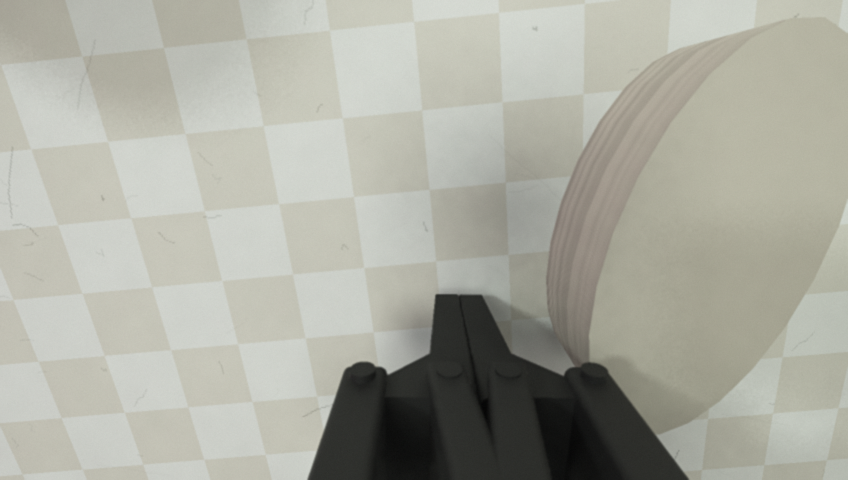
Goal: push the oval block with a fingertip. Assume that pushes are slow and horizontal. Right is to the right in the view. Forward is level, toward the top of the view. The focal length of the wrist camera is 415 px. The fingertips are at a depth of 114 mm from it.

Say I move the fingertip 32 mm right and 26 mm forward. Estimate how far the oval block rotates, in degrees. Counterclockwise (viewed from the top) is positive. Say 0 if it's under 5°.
0

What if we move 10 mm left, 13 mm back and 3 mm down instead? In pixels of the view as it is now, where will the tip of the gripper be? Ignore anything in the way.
(421, 365)

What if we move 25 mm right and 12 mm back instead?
(546, 367)
